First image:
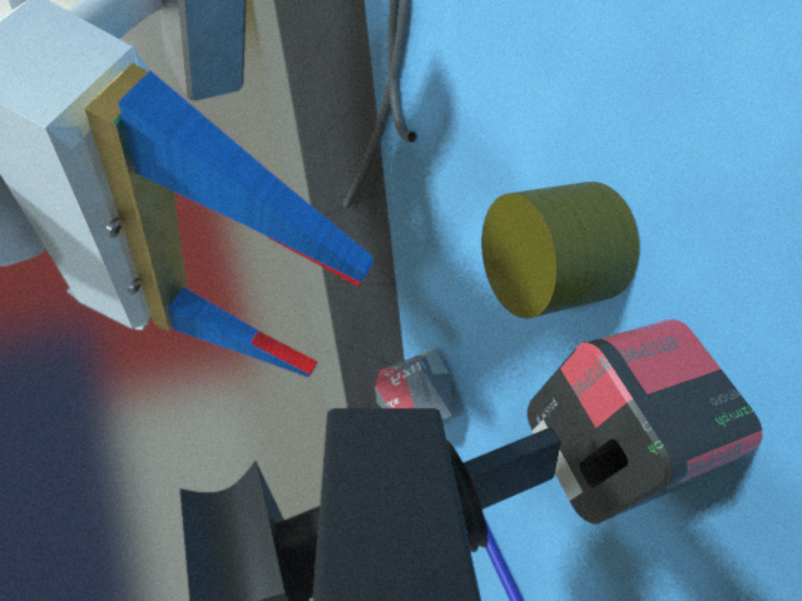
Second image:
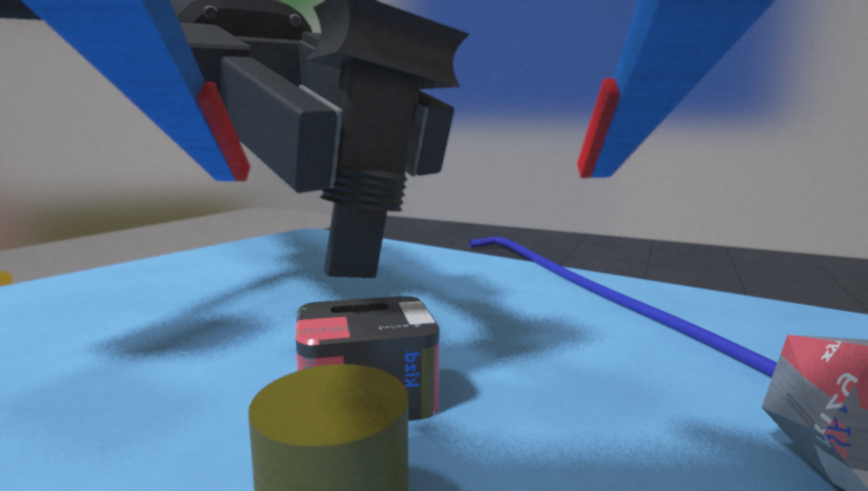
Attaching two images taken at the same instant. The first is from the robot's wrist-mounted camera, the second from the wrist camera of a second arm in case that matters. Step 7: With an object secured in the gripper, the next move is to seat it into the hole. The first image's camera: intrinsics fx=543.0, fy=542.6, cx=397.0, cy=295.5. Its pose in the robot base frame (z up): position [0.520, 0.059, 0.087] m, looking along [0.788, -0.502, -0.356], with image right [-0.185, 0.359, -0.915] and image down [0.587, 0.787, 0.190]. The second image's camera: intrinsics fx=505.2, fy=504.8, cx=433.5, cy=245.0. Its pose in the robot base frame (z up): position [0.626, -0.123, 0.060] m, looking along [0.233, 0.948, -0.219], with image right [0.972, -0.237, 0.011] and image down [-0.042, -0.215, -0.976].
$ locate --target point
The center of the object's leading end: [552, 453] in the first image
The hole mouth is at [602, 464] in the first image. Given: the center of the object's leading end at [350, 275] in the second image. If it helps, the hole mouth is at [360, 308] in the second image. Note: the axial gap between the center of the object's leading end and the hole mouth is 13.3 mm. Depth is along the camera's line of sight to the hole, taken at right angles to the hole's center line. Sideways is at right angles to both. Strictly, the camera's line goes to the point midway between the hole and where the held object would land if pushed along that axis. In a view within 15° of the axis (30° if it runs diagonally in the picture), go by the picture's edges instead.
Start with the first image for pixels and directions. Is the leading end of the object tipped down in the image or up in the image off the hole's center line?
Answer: up

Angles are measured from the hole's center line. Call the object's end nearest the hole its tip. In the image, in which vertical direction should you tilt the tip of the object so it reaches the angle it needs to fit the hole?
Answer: Down

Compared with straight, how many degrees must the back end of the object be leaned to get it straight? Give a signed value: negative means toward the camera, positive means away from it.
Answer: -10°

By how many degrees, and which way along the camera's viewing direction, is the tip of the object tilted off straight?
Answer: 10° toward the camera

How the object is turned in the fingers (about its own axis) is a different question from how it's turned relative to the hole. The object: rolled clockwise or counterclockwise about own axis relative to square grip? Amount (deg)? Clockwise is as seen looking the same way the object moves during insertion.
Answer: clockwise, 12°

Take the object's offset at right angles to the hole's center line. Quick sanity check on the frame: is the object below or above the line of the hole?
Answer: Above

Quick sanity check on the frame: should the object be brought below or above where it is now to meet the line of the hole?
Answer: Below

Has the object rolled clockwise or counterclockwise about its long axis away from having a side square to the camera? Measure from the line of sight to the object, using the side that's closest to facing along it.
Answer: counterclockwise

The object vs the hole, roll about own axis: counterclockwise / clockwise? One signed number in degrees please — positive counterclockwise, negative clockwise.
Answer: +17
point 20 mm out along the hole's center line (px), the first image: [535, 489]
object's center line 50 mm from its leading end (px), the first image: [354, 536]
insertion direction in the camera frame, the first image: [0.91, -0.19, 0.36]
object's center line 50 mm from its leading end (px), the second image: [374, 120]
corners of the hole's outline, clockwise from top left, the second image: [330, 306], [387, 302], [390, 309], [331, 313]
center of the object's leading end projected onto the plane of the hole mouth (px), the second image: [351, 314]
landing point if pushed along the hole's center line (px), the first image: [596, 437]
